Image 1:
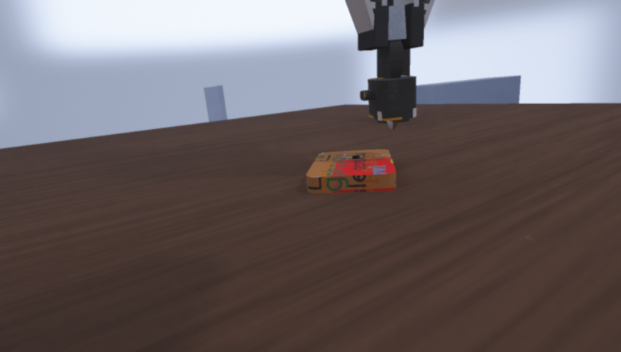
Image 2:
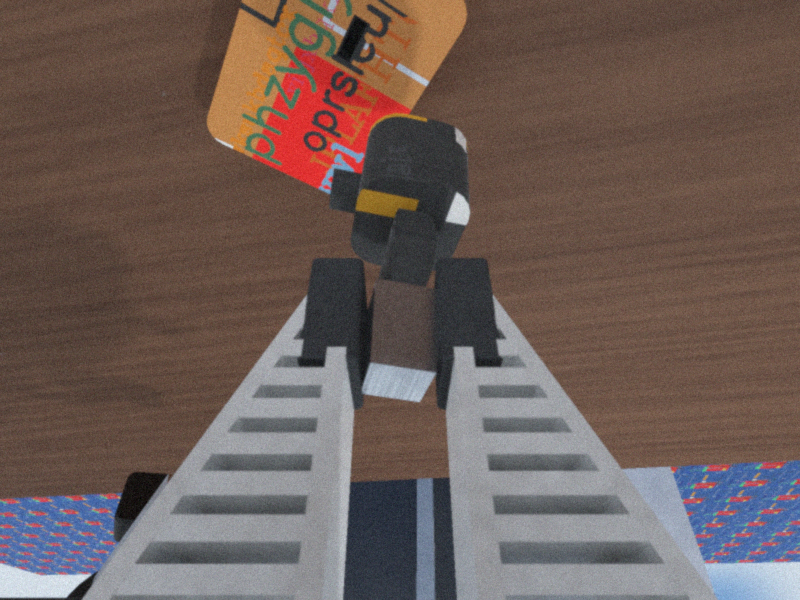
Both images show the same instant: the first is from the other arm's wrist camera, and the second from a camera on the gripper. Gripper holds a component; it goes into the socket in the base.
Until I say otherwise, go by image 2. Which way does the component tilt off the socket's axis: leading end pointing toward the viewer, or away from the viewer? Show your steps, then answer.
If it were straight, the component would be seen about 31° from end-on
It's seen about 35° from end-on
Its rear end leans 35 - 31 = 4° away from the viewer, so its leading end points toward the viewer
Answer: toward
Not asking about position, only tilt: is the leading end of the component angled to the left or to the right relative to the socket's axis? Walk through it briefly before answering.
Leading end at (413, 147)
50 mm back along its center line: (404, 279)
If it were straight, that would be at (411, 269)
The difference has a component of 5.8 px to the left
At about 4.4 px/mm, that's 5.8 / 4.4 = 1.3 mm
Its rear end leans asin(1.3 / 50) = 1° that way, so its leading end points to the right
Answer: right
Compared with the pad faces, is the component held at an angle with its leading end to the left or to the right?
right
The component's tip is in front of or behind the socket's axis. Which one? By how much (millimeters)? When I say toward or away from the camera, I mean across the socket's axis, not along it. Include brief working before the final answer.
Image 2: leading end at (413, 147), socket at (352, 41)
Image 1: leading end at (392, 128), socket at (355, 157)
Let g be the gap along the axis, d the offset away from image 2's camera, and s the offset to the right in image 2
s ≈ 20.8 mm
In image 2 it looks 21.3 mm out along the axis: 0.37 g + 0.91 d - 0.17 s = 21.3
In image 1 it looks 18.4 mm out along the axis: 0.98 g - 0.19 d + 0.08 s = 18.4
Solving: g = 20.7 mm, d = 18.9 mm
Answer: behind, 18.9 mm
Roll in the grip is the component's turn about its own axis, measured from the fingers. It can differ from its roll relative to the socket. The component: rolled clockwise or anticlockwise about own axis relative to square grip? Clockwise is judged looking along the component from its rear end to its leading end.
clockwise
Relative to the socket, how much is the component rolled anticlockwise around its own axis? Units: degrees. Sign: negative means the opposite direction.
19
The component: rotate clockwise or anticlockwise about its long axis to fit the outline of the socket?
clockwise
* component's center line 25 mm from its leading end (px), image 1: (391, 91)
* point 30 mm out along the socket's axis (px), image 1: (353, 116)
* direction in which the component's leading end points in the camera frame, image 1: [0.09, 0.94, 0.33]
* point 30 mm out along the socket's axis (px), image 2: (341, 90)
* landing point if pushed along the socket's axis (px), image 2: (413, 111)
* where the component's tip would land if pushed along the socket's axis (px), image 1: (392, 157)
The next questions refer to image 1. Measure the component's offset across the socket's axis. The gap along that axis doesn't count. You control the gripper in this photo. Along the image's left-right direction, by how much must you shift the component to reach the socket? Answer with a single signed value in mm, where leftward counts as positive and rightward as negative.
+26.6 mm
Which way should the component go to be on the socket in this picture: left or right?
left
